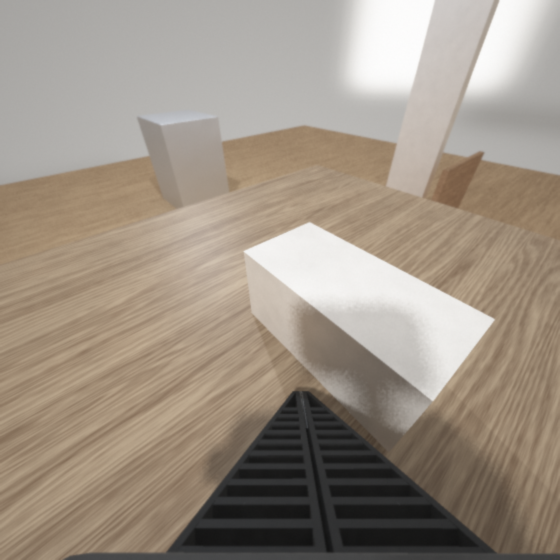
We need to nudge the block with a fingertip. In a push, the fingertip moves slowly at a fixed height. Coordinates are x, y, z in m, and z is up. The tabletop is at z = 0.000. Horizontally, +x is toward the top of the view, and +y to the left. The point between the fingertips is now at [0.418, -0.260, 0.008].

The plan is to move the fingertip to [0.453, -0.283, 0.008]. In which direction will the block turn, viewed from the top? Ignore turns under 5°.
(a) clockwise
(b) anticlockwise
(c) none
c

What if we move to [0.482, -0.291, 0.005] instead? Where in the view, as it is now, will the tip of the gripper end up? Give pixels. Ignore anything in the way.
[334, 318]

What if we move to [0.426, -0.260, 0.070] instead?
[305, 320]
